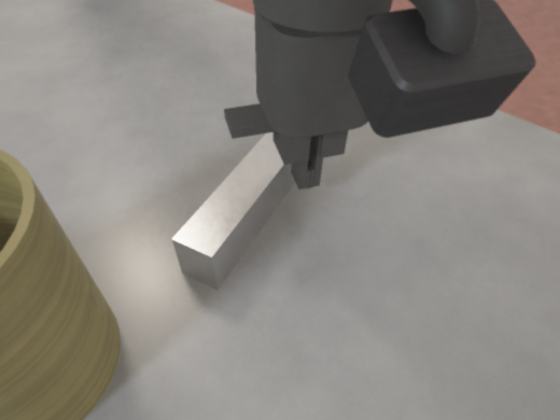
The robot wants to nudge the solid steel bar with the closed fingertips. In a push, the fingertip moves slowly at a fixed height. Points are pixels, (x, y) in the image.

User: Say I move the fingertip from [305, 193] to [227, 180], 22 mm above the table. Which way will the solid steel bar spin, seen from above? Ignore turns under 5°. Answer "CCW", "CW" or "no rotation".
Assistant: CCW
